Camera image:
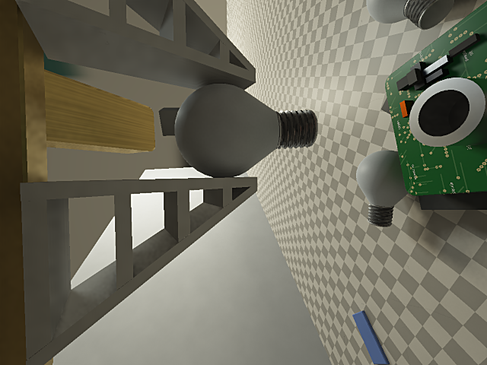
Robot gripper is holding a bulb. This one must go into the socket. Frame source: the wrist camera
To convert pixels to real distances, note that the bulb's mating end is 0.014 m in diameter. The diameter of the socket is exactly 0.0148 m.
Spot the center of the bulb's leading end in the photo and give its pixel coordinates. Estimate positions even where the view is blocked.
x=309, y=128
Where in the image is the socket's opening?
x=441, y=113
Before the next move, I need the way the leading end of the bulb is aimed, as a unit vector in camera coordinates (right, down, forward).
[0.99, -0.08, 0.14]
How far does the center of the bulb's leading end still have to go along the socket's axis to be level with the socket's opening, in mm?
39.4 mm
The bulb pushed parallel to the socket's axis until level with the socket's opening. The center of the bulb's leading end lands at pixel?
x=398, y=126
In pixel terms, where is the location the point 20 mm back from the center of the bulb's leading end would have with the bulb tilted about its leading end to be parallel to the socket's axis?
x=257, y=129
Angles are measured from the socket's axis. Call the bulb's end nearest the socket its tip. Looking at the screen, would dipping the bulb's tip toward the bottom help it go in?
Yes
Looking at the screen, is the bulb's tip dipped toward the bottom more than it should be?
No
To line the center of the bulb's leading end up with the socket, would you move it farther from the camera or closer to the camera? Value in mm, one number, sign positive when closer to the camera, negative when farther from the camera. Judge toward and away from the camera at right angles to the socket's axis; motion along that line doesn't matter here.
14.5
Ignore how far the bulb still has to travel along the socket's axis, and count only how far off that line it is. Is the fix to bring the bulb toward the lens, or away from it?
Toward the lens, 14.5 mm.
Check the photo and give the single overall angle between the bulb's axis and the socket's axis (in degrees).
3
